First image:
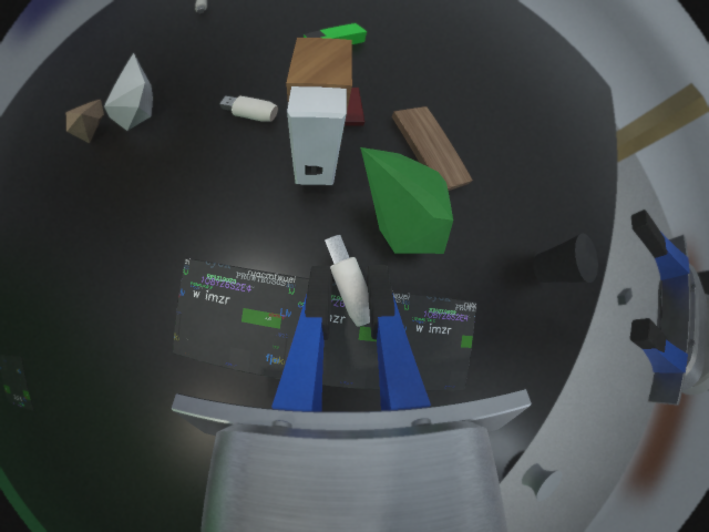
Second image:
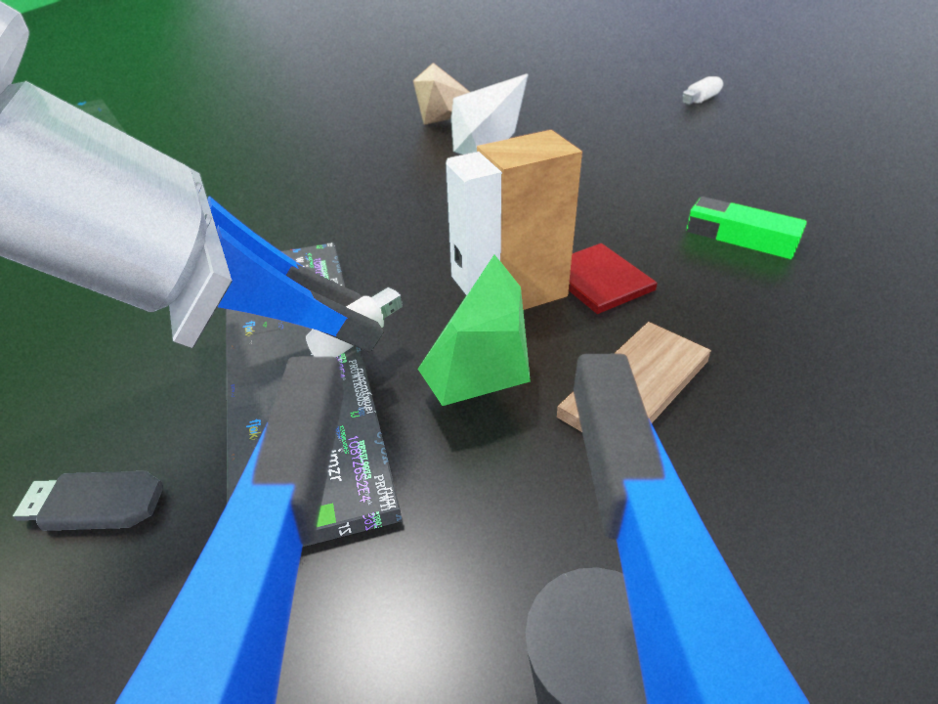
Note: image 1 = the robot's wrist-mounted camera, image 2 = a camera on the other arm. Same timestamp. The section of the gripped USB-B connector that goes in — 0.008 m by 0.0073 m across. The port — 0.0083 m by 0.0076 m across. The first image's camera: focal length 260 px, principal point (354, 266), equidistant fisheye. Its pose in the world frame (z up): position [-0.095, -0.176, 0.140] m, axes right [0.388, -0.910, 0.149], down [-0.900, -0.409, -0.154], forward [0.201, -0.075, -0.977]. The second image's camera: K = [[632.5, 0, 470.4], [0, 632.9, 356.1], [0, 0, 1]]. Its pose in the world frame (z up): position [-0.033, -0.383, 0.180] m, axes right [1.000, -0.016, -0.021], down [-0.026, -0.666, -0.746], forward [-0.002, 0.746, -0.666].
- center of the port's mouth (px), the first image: (313, 170)
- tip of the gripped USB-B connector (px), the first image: (332, 238)
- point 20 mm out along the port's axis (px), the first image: (311, 208)
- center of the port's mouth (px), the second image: (458, 256)
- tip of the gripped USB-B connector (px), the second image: (396, 298)
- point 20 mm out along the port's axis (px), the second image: (415, 268)
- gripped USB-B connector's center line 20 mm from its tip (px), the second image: (358, 321)
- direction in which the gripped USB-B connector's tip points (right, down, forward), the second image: [0.69, -0.51, 0.52]
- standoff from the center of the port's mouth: 32.6 mm
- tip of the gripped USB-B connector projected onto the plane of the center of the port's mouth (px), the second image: (468, 277)
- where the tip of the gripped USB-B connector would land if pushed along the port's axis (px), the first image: (333, 175)
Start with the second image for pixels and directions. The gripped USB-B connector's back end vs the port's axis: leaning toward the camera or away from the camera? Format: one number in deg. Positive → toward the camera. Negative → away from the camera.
17
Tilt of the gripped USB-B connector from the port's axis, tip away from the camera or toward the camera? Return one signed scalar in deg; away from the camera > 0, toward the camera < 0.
17
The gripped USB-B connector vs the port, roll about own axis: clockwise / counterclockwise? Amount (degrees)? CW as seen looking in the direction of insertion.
8° counterclockwise
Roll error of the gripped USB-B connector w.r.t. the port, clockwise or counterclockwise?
counterclockwise
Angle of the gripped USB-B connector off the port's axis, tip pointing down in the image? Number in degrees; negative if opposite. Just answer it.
-14
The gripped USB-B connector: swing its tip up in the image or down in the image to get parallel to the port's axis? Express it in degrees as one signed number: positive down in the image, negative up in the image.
14
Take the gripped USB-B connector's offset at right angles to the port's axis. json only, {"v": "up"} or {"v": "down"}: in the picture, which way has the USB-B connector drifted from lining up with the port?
{"v": "down"}
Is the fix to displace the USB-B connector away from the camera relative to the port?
Yes
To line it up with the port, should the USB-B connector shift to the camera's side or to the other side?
the other side
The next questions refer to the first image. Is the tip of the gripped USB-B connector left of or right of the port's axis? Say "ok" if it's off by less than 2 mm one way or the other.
right
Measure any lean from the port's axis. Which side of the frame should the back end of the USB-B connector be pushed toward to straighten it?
Left
